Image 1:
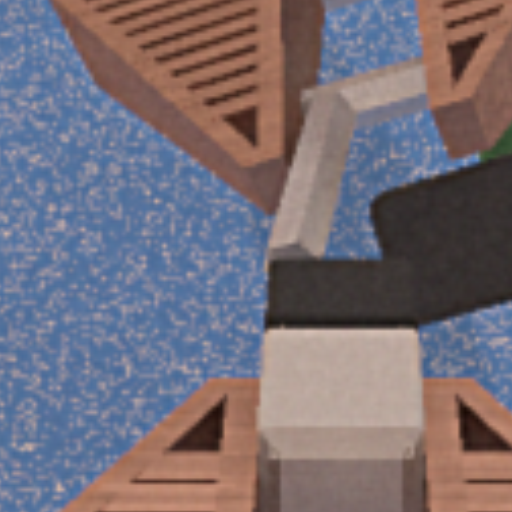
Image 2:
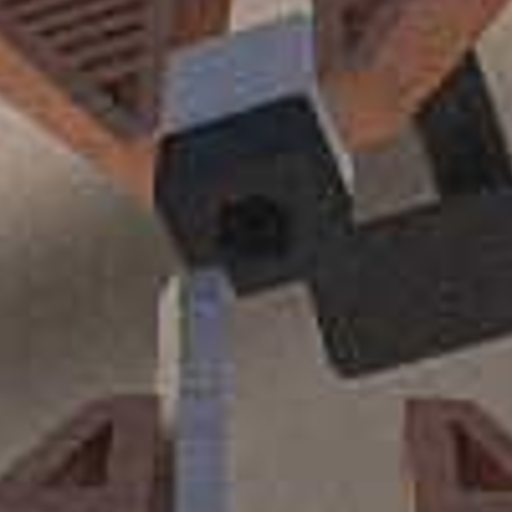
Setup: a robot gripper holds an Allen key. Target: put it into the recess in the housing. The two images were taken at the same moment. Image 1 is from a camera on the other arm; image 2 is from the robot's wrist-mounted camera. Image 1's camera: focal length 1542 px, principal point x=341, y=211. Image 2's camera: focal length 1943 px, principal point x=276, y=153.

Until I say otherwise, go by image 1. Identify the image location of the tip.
x=292, y=265
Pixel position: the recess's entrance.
x=341, y=308
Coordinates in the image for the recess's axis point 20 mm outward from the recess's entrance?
x=341, y=186
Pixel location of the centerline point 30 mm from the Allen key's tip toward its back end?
x=328, y=132
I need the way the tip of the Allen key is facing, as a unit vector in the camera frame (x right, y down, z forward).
[-0.11, 0.47, -0.88]
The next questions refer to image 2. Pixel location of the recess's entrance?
x=254, y=231
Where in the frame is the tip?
x=199, y=297
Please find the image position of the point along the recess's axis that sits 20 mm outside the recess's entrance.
x=247, y=394
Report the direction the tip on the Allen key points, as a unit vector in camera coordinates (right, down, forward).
[-0.04, -0.40, 0.91]
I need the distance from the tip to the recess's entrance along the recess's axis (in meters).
0.0057 m
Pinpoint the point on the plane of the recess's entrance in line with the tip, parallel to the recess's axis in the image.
x=202, y=254
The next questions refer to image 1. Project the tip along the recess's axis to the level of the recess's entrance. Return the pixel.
x=290, y=303
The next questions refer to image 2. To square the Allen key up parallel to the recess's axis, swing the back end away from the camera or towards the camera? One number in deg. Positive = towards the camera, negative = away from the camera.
-9
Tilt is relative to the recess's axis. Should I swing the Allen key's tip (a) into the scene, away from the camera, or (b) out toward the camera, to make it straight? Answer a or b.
b
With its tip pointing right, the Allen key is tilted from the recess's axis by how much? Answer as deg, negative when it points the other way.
-3
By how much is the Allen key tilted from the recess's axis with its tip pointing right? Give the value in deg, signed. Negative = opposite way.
-3
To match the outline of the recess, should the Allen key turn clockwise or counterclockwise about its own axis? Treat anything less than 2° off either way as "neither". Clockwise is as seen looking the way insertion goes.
Counterclockwise
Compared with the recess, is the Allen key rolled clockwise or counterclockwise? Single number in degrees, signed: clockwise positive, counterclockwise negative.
20
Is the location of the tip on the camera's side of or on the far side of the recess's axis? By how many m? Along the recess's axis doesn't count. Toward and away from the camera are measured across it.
Far side, 0.0025 m
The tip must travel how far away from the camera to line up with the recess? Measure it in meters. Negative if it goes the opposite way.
-0.0025
